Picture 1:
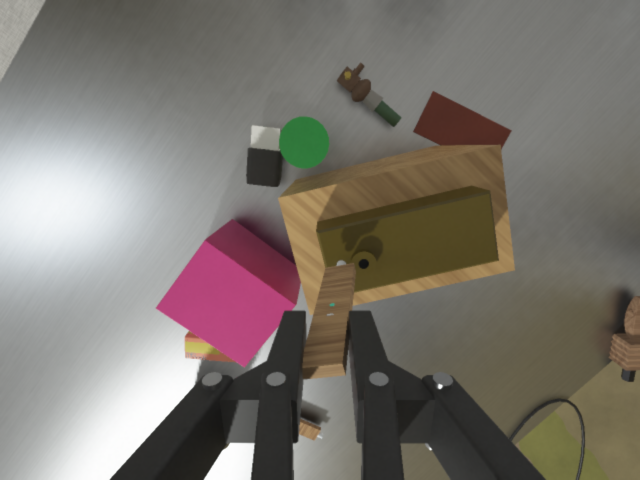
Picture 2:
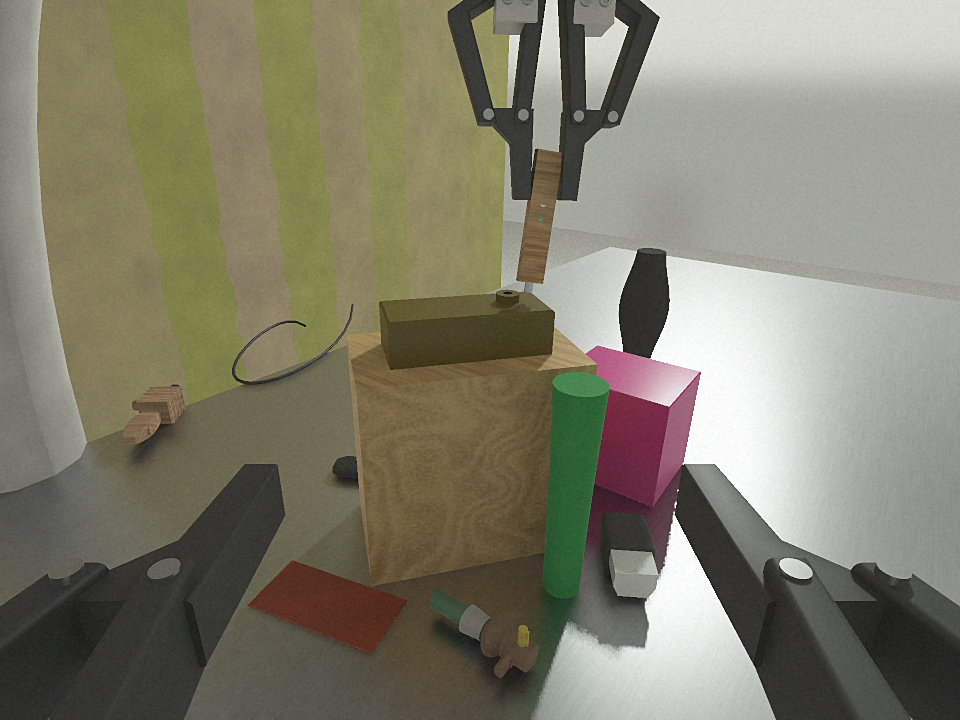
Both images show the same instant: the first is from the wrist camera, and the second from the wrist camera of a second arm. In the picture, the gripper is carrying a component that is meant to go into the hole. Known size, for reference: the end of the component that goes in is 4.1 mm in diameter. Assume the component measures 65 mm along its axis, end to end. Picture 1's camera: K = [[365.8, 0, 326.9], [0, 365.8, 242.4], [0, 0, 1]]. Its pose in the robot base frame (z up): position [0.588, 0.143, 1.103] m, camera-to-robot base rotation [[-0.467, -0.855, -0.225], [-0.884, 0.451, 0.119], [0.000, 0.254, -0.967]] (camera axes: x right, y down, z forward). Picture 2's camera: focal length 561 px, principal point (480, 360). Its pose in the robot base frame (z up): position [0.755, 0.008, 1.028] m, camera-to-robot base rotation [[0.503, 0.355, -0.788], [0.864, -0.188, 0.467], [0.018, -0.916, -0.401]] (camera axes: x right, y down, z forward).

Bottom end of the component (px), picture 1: (341, 264)
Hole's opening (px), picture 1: (363, 263)
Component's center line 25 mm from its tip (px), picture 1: (336, 295)
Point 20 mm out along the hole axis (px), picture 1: (368, 279)
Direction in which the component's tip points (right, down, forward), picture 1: [0.12, -0.41, 0.90]
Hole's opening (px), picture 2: (507, 293)
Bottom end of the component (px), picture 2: (528, 292)
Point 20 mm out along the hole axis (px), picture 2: (509, 251)
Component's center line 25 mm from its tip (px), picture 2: (535, 239)
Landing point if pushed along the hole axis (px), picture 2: (528, 293)
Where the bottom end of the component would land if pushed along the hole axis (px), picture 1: (341, 264)

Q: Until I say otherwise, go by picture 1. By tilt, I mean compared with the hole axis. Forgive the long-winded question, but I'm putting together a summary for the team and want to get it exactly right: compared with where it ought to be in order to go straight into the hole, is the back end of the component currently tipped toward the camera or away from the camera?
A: Away

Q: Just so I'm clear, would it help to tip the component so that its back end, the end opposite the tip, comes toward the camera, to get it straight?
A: Yes

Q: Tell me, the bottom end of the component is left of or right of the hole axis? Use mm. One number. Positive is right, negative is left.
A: -9.6

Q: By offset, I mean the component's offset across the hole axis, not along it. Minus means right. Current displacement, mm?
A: 9.6 mm
